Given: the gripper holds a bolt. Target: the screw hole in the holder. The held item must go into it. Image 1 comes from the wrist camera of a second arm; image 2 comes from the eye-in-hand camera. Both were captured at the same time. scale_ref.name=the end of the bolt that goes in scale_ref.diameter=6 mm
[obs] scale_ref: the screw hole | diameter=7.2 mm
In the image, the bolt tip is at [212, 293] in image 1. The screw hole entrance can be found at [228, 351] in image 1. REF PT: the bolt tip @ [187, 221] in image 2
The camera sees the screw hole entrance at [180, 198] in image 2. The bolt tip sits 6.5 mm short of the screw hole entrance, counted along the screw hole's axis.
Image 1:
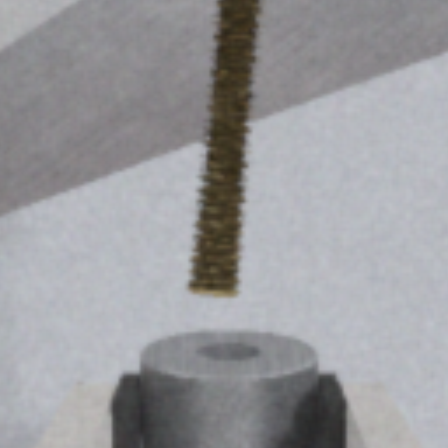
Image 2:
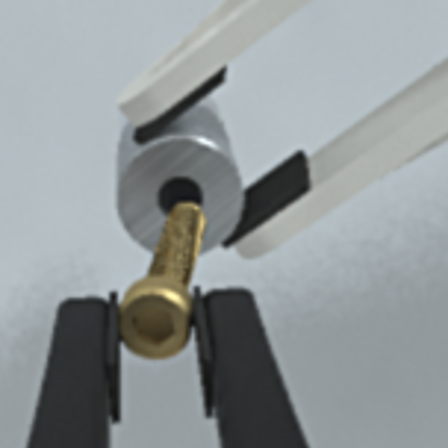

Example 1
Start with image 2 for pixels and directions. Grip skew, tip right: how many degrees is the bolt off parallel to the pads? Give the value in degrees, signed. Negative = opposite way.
8
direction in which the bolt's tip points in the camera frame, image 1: [-0.09, 0.98, 0.18]
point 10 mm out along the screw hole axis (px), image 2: [182, 217]
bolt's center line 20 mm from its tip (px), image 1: [229, 110]
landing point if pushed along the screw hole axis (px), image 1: [212, 350]
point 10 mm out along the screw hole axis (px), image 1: [229, 262]
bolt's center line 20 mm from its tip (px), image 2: [173, 263]

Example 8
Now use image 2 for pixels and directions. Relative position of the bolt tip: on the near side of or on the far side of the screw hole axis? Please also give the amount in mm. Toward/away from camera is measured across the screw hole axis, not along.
1.7 mm to the far side

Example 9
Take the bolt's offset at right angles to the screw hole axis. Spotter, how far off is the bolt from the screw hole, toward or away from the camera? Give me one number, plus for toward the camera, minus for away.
-1.7 mm
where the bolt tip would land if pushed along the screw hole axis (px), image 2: [185, 208]

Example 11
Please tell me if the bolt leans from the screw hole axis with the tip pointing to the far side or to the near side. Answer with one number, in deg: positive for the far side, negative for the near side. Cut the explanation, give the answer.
2

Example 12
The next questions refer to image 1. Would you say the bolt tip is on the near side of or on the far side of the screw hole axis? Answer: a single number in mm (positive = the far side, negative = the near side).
0.4

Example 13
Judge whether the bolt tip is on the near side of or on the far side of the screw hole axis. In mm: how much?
0.4 mm to the far side
